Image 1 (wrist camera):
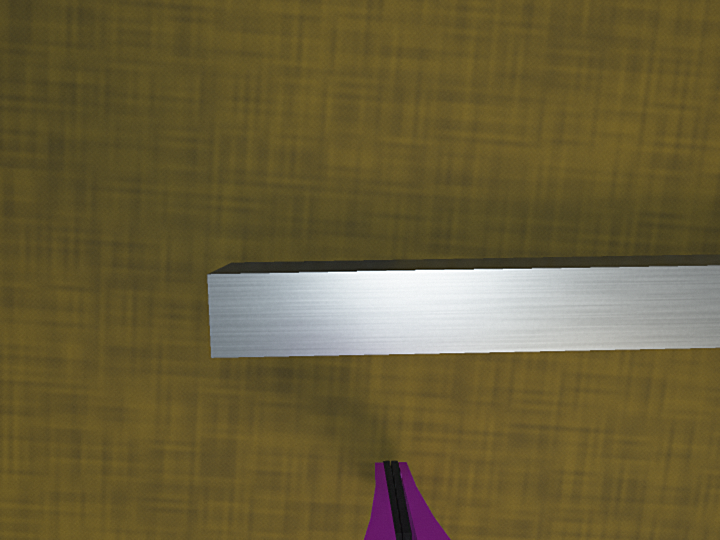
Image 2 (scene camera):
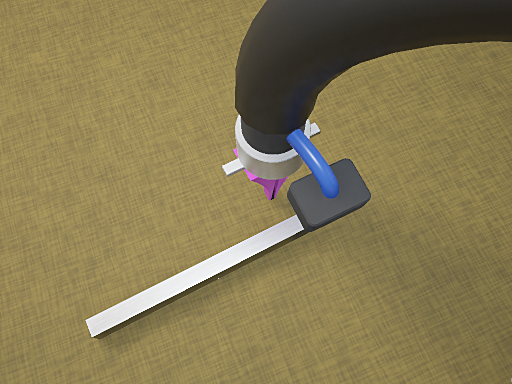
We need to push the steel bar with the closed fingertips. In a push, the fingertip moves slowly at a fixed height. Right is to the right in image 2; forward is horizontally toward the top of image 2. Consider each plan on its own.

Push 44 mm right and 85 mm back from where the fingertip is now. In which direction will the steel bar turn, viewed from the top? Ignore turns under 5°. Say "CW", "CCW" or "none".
CW

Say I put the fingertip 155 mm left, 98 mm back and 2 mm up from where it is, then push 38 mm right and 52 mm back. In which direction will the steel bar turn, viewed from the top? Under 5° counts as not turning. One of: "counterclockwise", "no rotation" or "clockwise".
counterclockwise

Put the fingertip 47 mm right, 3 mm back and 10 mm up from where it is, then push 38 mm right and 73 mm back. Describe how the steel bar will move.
It slides, and turns clockwise by about 20° (seen from above).
